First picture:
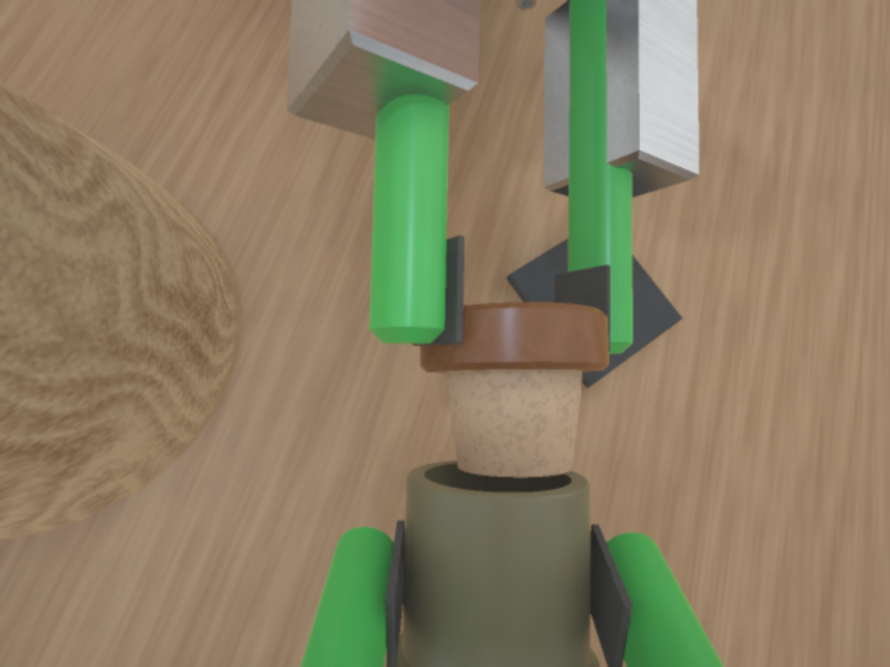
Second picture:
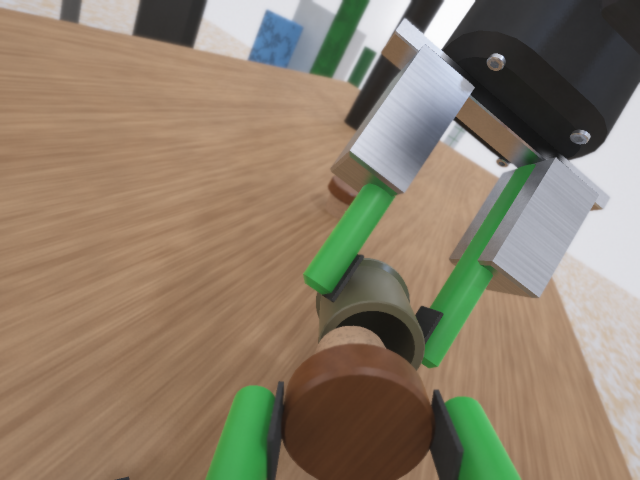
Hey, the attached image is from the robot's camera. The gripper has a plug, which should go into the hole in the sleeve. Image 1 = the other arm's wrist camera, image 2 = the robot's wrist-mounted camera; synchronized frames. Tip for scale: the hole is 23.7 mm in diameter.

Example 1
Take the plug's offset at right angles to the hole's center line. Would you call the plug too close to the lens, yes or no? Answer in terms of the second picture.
No
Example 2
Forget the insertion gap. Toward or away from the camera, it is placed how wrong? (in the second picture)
Too far away from the camera
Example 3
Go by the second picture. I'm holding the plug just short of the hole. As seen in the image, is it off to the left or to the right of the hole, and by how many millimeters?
To the left, 5.8 mm
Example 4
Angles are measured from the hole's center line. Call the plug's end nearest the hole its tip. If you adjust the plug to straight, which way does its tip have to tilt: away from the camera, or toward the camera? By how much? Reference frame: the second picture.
Away from the camera, 2 degrees
